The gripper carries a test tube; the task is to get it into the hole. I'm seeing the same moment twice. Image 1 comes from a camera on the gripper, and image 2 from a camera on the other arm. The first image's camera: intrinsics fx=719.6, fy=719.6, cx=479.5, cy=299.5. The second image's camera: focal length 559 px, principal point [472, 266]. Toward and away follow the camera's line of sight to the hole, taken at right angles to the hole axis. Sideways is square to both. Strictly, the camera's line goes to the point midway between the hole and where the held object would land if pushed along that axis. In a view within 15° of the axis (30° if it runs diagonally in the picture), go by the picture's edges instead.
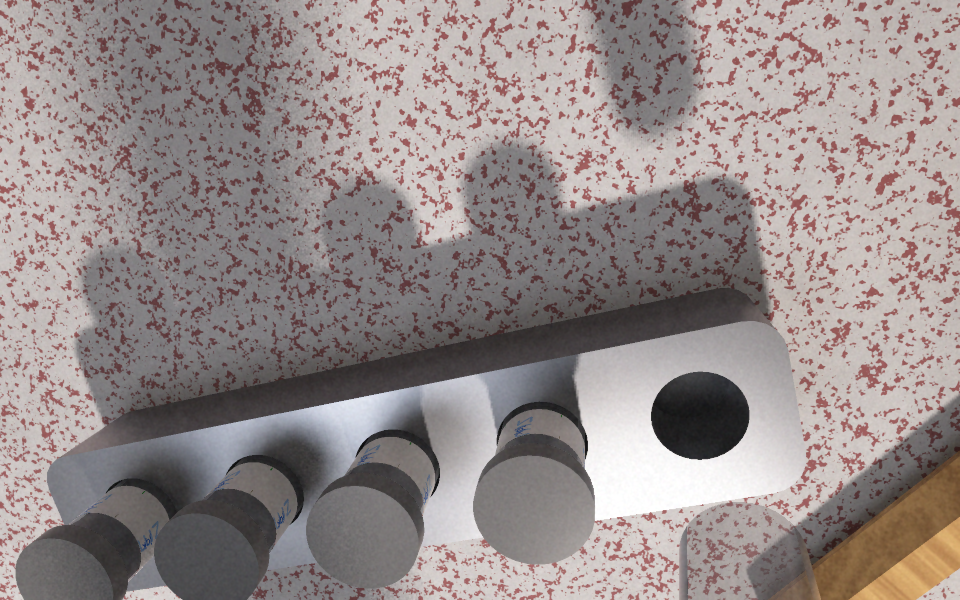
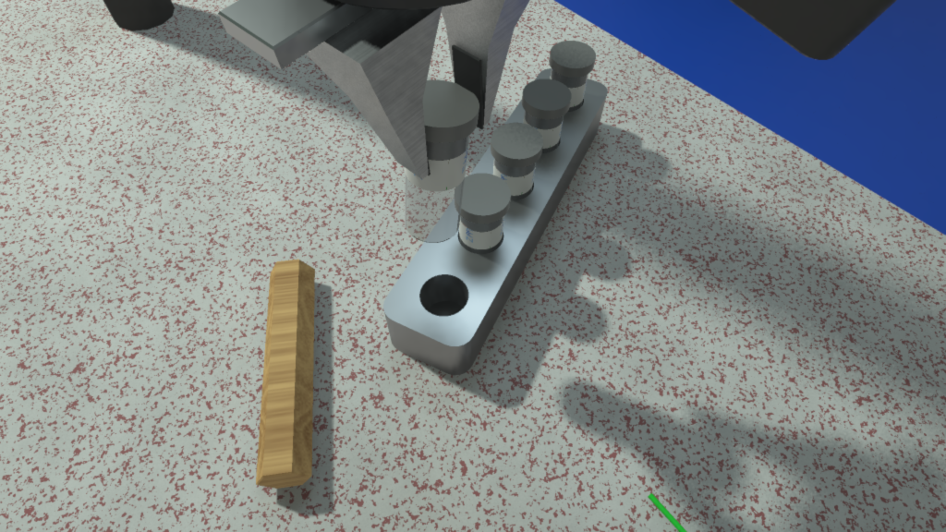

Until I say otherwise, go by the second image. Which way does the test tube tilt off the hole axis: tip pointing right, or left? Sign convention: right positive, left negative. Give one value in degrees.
-5
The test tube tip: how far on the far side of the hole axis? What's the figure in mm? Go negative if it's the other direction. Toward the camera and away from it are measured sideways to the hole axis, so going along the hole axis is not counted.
3.1
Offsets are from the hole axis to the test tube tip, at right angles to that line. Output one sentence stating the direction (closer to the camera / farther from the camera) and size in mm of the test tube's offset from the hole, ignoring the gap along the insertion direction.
The test tube is 3.1 mm farther from the camera.
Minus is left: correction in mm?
3.5 mm
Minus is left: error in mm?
-3.5 mm
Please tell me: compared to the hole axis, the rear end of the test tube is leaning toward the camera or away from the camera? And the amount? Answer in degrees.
Away, 5 degrees
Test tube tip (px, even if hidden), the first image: [741, 553]
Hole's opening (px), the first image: [699, 416]
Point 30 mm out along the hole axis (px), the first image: [719, 471]
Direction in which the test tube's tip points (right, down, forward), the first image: [0.26, -0.25, 0.93]
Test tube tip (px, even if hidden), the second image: [432, 224]
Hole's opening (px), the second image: [444, 294]
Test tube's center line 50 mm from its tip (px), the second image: [437, 129]
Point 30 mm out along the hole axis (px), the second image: [442, 261]
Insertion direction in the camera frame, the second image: [-0.01, 0.56, 0.82]
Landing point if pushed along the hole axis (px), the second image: [437, 290]
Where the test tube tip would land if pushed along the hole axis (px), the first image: [699, 432]
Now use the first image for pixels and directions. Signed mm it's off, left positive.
1.4 mm
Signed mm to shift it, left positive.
-1.4 mm
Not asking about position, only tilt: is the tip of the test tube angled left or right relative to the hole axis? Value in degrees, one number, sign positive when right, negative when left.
6
